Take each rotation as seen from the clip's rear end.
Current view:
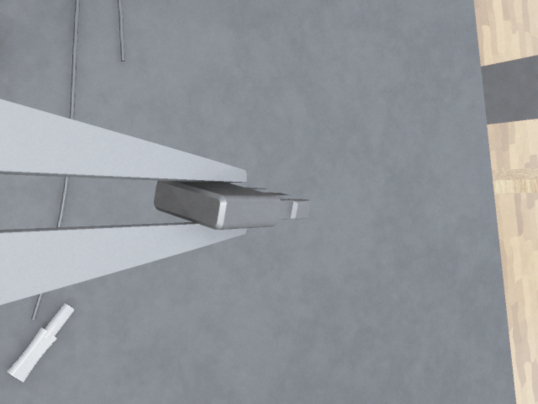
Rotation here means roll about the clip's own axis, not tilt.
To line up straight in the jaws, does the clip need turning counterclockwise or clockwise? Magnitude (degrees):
counterclockwise, 12.6 deg
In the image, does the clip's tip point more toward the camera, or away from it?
away
